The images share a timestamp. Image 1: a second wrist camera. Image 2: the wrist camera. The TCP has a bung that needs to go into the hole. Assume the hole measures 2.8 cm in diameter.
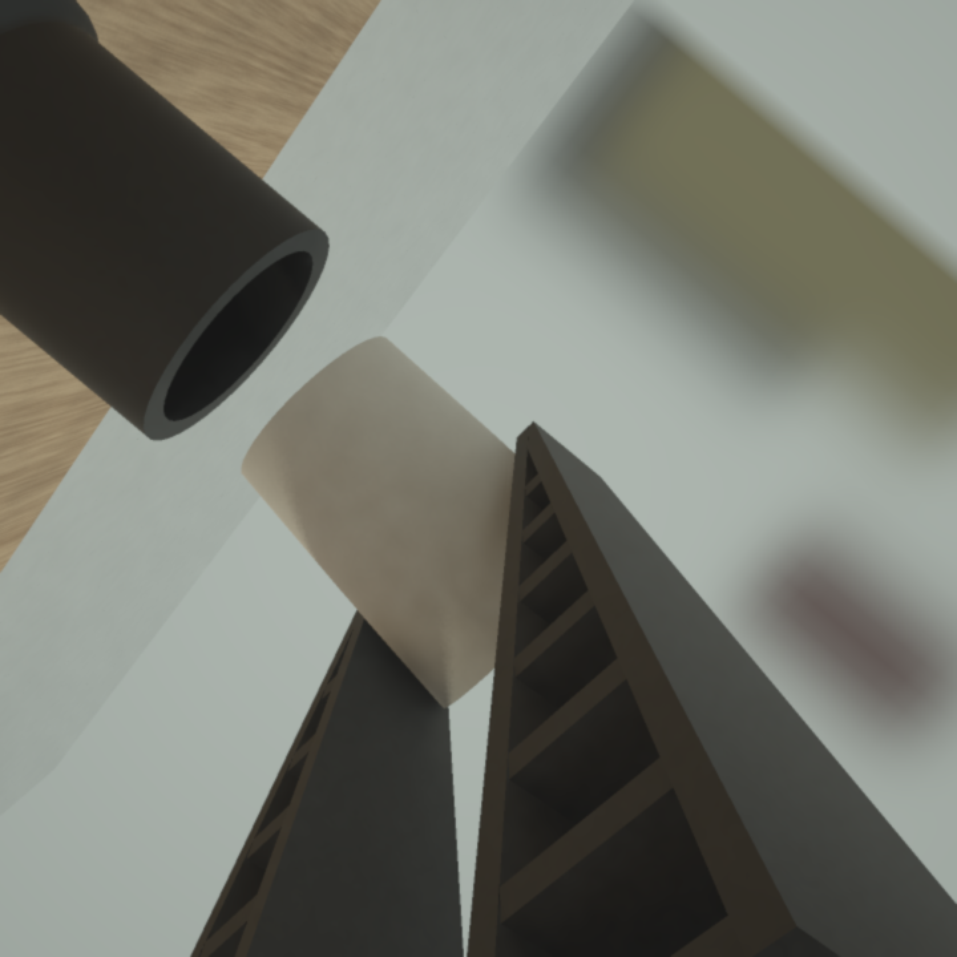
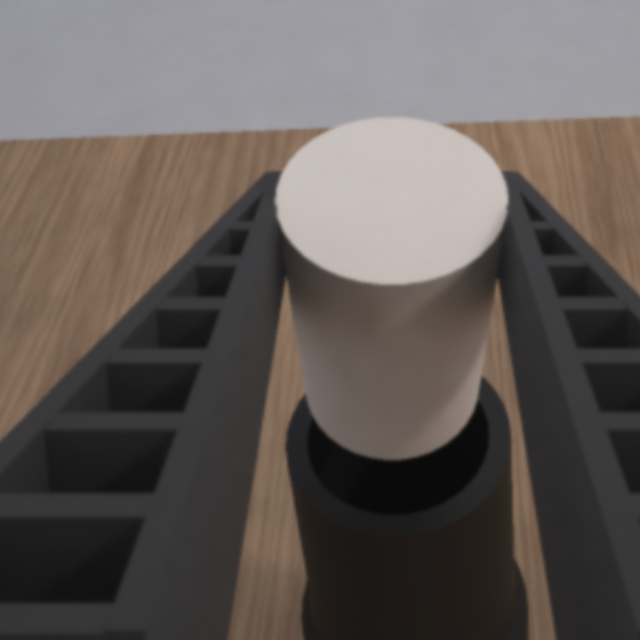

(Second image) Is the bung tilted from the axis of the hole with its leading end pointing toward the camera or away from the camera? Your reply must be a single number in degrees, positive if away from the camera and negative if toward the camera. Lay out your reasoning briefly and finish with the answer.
If it were straight, the bung would be seen about 42° from end-on
It's seen about 36° from end-on
Its back end leans 42 - 36 = 6° toward the camera, so its leading end points away from the camera
Answer: +6
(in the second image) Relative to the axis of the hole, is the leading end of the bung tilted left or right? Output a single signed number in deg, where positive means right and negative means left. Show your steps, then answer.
Leading end at [391, 381]
30 mm back along its center line: [391, 237]
If it were straight, that would be at [376, 221]
The difference has a component of 13.7 px right
At about 7.65 px/mm, that's 13.7 / 7.65 = 1.8 mm
Its back end leans asin(1.8 / 30) = 3° that way, so its leading end points left
Answer: -3
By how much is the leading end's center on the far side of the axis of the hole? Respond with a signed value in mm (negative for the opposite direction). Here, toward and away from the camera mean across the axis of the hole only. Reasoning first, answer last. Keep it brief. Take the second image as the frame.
The second image: leading end at [391, 381], hole at [397, 434]
The first image: leading end at [317, 408], hole at [241, 337]
Let g be the gap along the axis, d the offset away from the second image's camera, and s the offset to the right in the second image
s ≈ -0.1 mm
In the second image it looks 7.3 mm out along the axis: 0.64 g + 0.77 d = 7.3
In the first image it looks 12.6 mm out along the axis: 0.96 g + 0.24 d + 0.12 s = 12.6
Solving: g = 13.6 mm, d = -1.8 mm
Answer: -1.8
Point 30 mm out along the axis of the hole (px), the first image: [420, 487]
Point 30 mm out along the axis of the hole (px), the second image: [383, 288]
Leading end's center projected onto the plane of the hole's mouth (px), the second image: [397, 443]
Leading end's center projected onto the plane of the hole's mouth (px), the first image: [234, 339]
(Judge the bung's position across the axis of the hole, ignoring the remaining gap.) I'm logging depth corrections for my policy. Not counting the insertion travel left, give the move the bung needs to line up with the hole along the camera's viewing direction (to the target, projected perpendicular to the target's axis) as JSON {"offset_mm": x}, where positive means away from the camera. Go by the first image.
{"offset_mm": 1.7}
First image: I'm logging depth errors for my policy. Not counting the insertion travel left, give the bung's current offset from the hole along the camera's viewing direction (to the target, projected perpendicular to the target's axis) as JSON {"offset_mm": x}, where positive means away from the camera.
{"offset_mm": -1.7}
